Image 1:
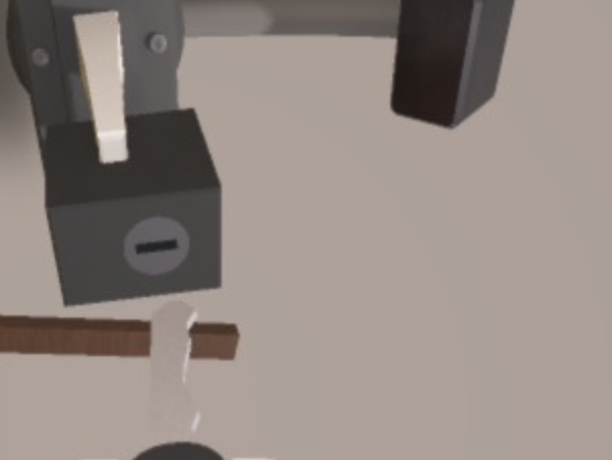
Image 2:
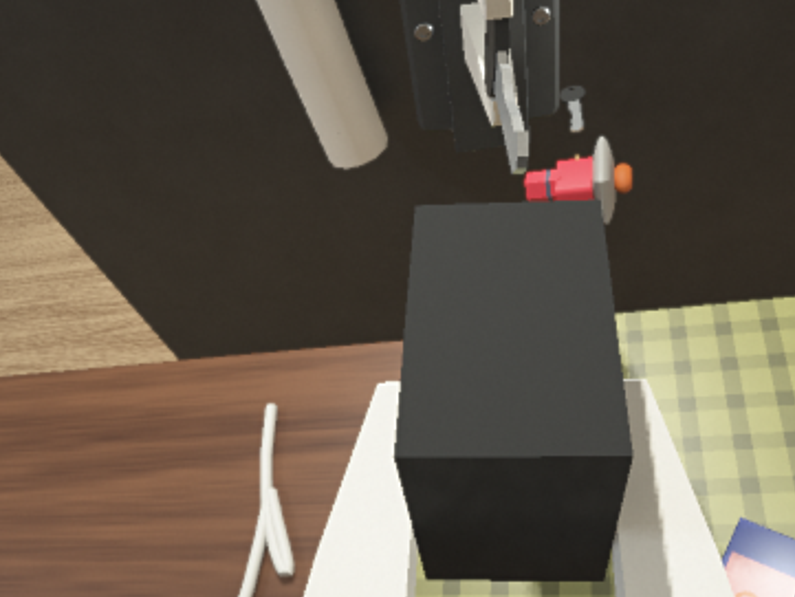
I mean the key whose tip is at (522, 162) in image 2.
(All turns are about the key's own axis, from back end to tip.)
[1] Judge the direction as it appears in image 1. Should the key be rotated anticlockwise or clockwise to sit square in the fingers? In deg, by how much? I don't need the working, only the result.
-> 8° clockwise
